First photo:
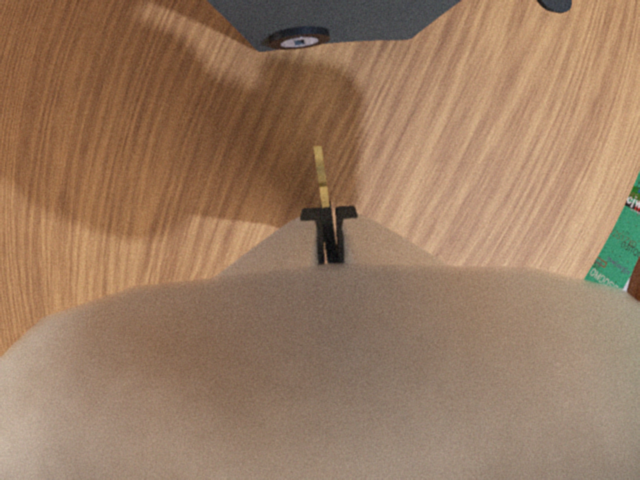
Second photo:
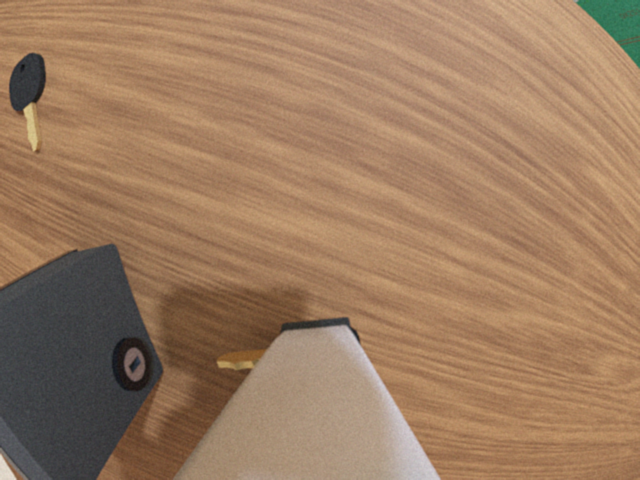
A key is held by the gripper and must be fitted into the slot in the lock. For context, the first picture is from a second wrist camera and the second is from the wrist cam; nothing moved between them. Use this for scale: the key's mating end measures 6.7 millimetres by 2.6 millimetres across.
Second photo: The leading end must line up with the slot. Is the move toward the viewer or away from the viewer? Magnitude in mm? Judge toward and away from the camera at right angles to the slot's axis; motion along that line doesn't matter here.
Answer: away, 2.6 mm

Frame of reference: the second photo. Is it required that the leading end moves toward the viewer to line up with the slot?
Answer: no

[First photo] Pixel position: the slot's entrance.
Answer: [299, 42]

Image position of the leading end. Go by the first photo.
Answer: [317, 146]

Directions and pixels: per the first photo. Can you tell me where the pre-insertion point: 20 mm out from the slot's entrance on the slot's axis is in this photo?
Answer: [306, 97]

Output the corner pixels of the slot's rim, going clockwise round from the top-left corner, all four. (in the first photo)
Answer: [293, 40], [303, 39], [304, 44], [295, 45]

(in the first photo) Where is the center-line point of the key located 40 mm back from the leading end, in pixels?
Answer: [332, 252]

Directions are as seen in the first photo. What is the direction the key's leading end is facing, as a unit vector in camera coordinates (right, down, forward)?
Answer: [-0.14, -0.91, -0.39]

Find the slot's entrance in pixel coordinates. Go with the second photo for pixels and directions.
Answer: [134, 364]

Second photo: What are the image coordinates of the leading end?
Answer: [218, 362]

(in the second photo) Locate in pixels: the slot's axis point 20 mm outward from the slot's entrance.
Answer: [178, 364]

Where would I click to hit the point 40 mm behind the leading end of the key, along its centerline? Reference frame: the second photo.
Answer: [341, 348]

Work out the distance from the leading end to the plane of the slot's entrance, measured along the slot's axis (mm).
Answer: 37.3 mm

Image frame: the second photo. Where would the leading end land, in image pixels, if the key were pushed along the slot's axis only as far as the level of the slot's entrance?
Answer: [130, 363]

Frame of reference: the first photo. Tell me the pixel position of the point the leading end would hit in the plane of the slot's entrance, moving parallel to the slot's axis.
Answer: [304, 40]

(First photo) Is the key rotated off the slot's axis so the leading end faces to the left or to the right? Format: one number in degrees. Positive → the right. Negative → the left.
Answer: -2

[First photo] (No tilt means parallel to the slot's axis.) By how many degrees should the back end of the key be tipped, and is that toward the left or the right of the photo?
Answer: 2°, toward the left.

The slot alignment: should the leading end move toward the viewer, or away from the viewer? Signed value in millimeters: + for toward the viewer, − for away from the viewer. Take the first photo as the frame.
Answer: -1.9

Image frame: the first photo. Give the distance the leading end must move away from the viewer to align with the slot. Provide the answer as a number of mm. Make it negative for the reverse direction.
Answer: 1.9
